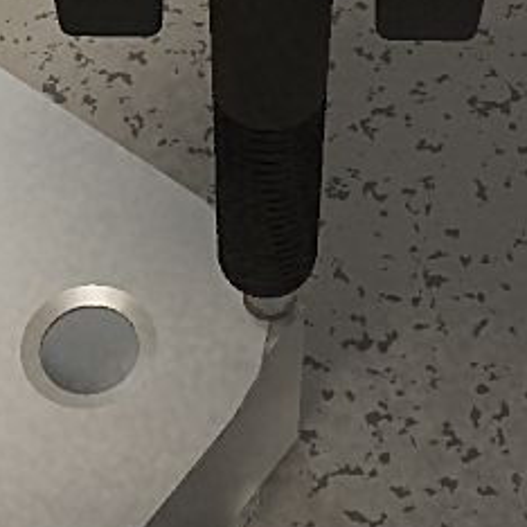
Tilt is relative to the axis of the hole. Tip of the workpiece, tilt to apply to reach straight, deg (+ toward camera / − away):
2.0°

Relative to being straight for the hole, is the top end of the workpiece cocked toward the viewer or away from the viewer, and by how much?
Toward the viewer, 2.0°

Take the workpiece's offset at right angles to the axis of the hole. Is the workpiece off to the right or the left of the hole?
It's off to the right.

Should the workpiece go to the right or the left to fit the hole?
It should go to the left.
